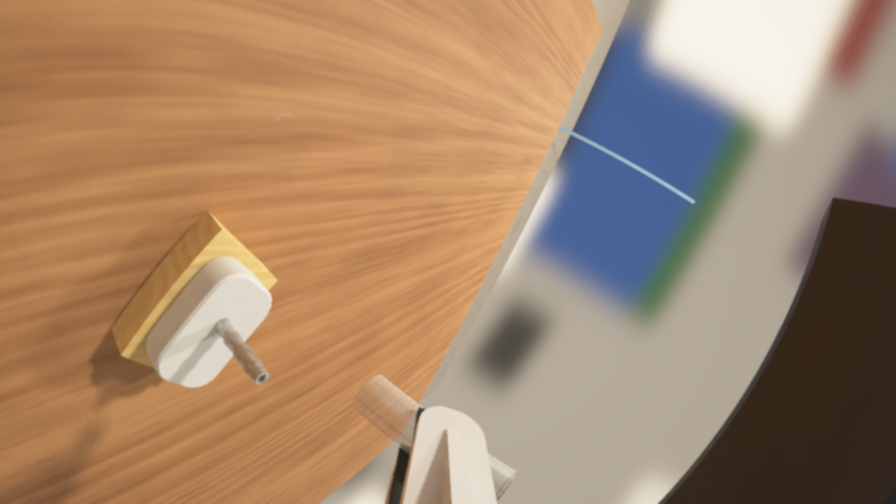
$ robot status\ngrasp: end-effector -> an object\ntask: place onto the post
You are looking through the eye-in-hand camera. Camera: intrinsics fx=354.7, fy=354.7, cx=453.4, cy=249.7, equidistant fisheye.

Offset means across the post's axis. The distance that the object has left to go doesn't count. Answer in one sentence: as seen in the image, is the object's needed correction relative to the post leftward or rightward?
Its needed correction is leftward.

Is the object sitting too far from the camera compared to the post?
Yes

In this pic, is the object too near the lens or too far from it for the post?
Too far

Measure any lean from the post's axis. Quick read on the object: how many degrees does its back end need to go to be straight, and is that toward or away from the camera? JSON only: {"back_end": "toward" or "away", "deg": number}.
{"back_end": "away", "deg": 2}
